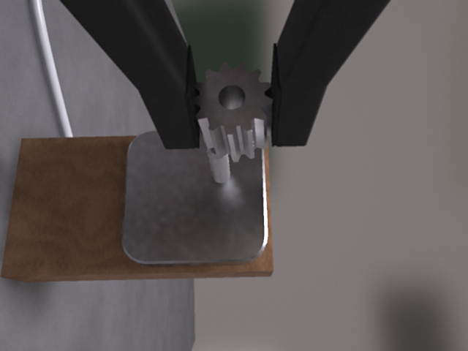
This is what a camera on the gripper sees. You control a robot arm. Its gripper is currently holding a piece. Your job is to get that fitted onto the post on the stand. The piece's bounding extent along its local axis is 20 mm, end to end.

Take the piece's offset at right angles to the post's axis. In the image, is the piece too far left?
No

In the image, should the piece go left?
Yes

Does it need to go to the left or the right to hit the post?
left

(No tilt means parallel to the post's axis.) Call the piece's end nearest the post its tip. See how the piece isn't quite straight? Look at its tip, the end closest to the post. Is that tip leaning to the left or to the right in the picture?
Right
